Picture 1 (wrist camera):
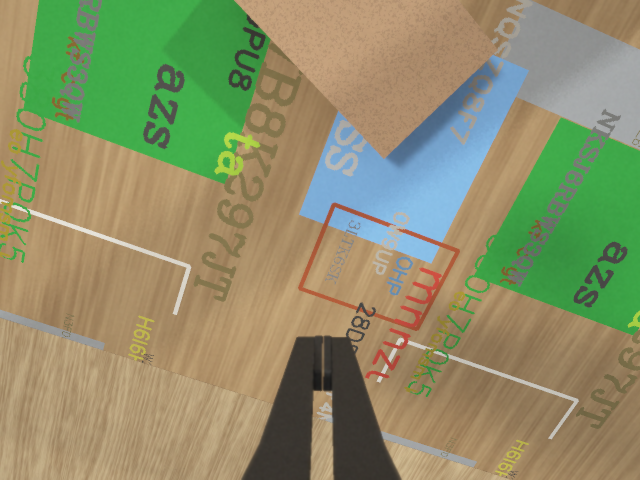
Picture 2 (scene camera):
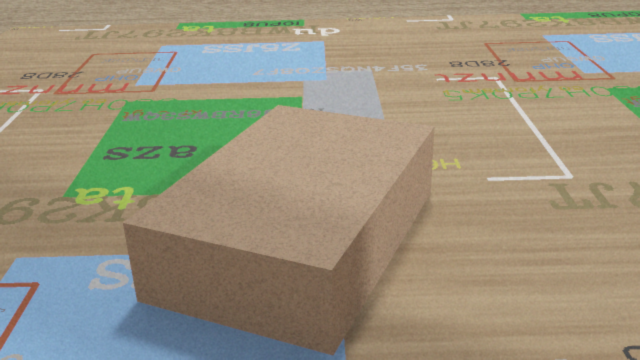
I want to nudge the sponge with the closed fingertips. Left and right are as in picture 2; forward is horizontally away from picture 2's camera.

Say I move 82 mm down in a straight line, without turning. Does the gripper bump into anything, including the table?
No
